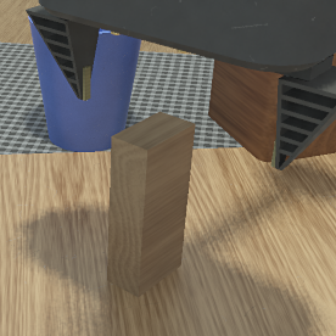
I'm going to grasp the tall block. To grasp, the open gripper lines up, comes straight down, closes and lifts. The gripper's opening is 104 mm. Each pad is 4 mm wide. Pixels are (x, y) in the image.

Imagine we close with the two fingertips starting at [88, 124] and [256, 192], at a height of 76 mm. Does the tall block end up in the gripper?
Yes
